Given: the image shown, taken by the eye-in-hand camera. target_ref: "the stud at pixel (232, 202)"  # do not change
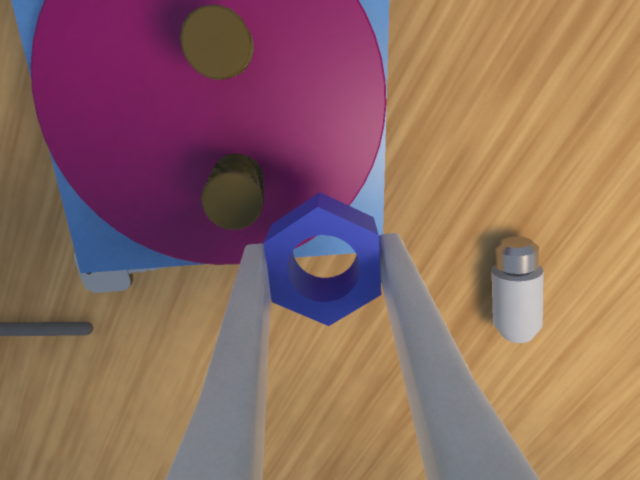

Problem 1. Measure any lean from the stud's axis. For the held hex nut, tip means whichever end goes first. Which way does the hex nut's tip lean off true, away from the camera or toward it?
Away
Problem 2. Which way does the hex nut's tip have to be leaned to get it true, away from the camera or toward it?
Toward
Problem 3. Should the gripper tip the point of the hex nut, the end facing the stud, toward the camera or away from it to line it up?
Toward the camera
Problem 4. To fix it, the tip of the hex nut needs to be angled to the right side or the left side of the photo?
It needs to be angled to the left side.
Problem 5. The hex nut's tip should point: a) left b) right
a
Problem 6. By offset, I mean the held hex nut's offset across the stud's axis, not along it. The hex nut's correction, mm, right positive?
-27.8 mm
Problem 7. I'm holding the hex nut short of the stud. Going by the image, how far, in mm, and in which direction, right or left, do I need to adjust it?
27.8 mm, left
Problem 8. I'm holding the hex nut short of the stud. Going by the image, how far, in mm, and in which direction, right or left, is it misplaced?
27.8 mm, right
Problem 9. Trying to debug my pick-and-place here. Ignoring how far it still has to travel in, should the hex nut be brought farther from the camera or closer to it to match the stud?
Closer
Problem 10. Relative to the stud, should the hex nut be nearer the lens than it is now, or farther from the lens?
Nearer
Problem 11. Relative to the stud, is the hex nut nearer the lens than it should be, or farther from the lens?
Farther
